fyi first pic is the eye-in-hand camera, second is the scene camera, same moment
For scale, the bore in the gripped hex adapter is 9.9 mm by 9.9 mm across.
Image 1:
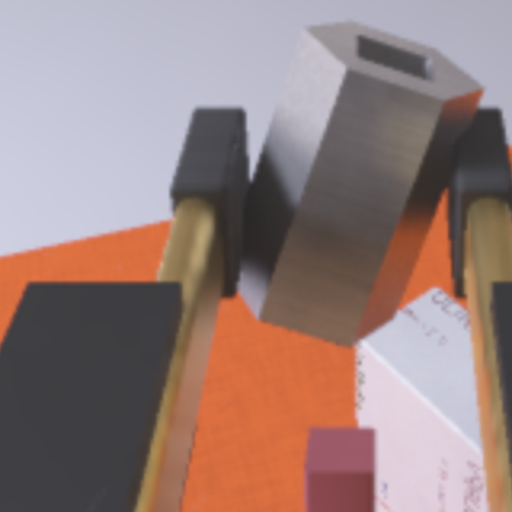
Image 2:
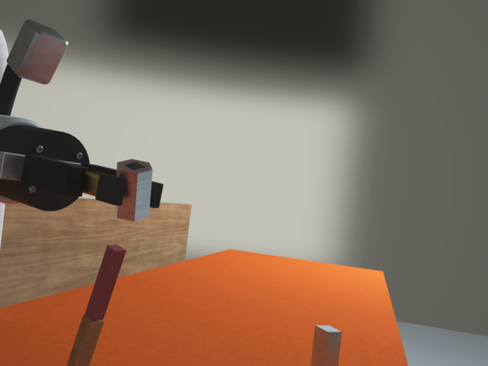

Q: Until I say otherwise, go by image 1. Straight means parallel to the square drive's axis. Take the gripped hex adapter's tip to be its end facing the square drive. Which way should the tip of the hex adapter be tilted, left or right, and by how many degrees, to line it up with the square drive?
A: Right, 19.0 degrees
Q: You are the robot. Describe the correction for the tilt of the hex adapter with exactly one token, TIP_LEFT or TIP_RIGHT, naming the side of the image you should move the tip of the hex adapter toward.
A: TIP_RIGHT
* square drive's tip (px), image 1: (341, 449)
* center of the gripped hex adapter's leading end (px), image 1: (308, 294)
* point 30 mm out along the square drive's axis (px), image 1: (339, 251)
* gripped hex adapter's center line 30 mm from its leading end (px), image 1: (384, 87)
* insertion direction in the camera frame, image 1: [0.00, 0.96, 0.28]
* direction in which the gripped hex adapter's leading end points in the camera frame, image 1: [-0.33, 0.91, 0.25]
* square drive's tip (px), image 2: (116, 247)
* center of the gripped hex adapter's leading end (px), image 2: (131, 213)
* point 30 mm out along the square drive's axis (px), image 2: (130, 205)
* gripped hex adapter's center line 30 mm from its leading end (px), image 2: (134, 171)
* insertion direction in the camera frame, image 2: [-0.34, 0.93, 0.12]
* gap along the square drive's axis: 24 mm
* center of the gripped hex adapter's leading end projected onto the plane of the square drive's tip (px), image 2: (120, 247)
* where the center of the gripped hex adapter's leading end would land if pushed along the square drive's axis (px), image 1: (311, 453)
